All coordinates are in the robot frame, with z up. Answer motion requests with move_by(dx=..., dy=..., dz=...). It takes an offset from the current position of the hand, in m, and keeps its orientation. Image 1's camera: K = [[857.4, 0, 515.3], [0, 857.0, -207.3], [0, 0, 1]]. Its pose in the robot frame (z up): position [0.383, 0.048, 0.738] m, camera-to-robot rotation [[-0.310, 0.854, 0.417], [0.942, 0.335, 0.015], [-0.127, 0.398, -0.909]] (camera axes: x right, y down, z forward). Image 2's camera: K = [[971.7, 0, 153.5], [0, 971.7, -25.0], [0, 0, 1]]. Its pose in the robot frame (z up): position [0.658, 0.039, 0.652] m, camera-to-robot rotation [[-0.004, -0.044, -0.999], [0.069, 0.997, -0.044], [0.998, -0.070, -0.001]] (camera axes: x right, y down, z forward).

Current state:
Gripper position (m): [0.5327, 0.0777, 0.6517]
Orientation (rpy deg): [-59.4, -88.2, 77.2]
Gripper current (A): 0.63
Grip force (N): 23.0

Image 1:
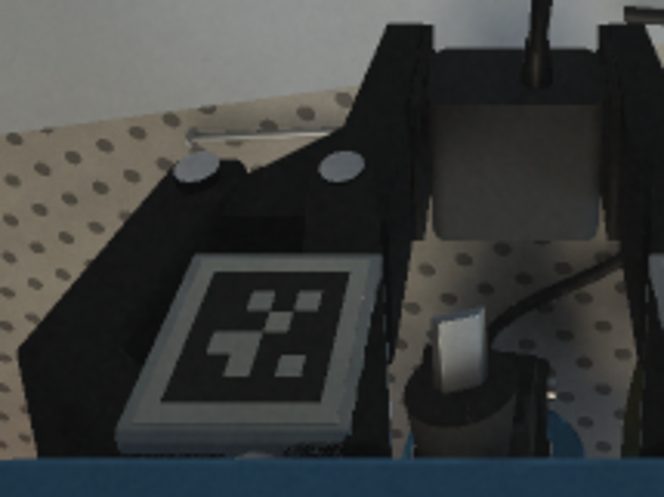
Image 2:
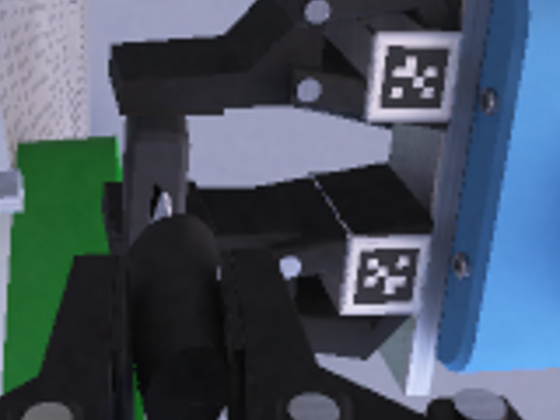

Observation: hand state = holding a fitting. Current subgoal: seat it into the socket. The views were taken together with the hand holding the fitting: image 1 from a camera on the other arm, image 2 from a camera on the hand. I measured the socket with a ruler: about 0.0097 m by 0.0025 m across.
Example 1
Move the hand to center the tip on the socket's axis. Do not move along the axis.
move_by(dx=-0.0037, dy=0.0111, dz=-0.0003)
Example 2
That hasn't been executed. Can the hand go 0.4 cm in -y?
move_by(dx=0.0000, dy=-0.0040, dz=0.0000)
